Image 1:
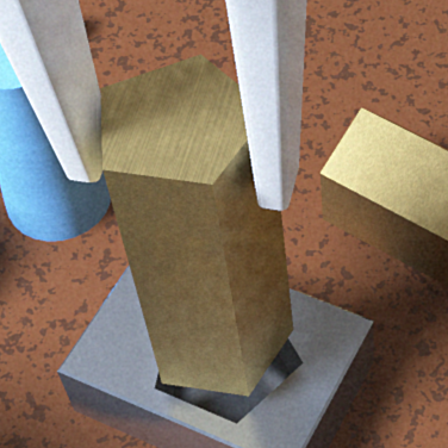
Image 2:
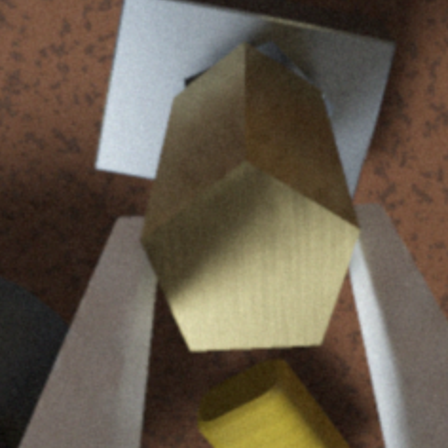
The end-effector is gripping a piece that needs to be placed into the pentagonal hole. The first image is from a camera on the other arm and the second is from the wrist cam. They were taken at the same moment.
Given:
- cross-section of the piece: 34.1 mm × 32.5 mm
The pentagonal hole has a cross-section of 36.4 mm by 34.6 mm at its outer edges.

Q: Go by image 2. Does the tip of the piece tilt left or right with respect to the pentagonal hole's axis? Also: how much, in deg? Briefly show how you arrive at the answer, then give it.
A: Tip at (248, 116)
50 mm back along its center line: (250, 199)
If it were straight, that would be at (255, 210)
The difference has a component of 3.9 px left
At about 5.46 px/mm, that's 3.9 / 5.46 = 0.7 mm
Its rear end leans asin(0.7 / 50) = 1° that way, so its tip points right
So: Right, 1°

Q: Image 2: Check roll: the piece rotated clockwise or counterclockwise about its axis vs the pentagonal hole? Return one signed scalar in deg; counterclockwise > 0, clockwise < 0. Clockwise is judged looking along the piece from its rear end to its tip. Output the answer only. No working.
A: 15

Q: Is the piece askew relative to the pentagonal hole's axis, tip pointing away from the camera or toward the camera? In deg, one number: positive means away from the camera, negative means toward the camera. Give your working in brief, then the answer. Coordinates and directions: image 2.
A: If it were straight, the piece would be seen about 20° from end-on
It's seen about 18° from end-on
Its rear end leans 20 - 18 = 2° toward the camera, so its tip points away from the camera
So: 2

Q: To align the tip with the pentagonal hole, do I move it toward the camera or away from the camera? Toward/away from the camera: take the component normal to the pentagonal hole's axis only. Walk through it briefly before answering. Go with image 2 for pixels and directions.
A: Image 2: tip at (248, 116), pentagonal hole at (254, 116)
Image 1: tip at (220, 338), pentagonal hole at (226, 354)
Let g be the gap along the axis, d the offset away from image 2's camera, and s the offset to the right in image 2
s ≈ -1.4 mm
In image 2 it looks -0.2 mm out along the axis: 0.35 g + 0.94 d + 0.01 s = -0.2
In image 1 it looks 4.1 mm out along the axis: 0.5 g - 0.81 d - 0.32 s = 4.1
Solving: g = 4.4 mm, d = -1.8 mm
So: Away
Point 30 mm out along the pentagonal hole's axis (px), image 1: (213, 290)
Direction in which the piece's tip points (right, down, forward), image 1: [-0.01, 0.57, 0.82]
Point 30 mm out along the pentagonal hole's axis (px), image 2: (259, 166)
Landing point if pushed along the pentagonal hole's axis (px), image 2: (248, 110)
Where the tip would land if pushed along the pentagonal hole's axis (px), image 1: (221, 347)

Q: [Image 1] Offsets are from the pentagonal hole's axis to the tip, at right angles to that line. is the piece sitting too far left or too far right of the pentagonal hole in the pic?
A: too far left
